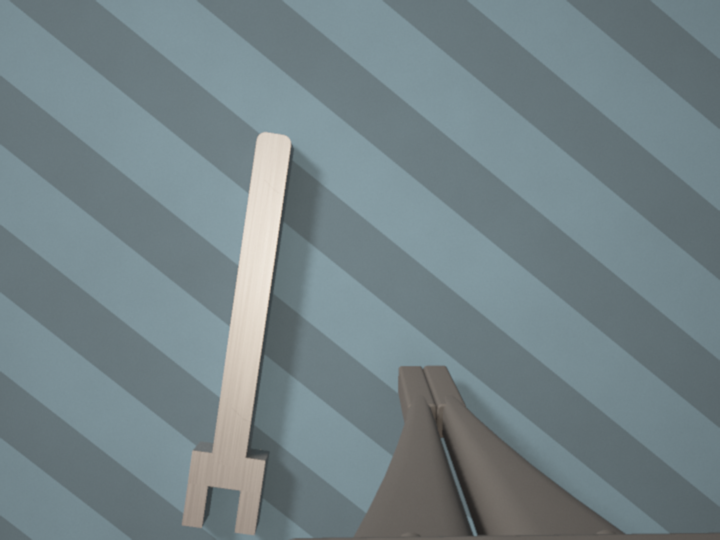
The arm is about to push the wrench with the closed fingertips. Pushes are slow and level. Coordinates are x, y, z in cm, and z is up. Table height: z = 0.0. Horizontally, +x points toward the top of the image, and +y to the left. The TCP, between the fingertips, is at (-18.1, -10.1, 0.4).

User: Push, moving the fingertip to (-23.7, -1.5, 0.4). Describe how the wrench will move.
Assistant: It slides, and turns clockwise by about 15° (seen from above).

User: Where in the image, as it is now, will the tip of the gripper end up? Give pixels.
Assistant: (209, 519)

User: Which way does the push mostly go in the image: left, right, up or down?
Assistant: left

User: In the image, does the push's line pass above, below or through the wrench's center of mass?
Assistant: Below it
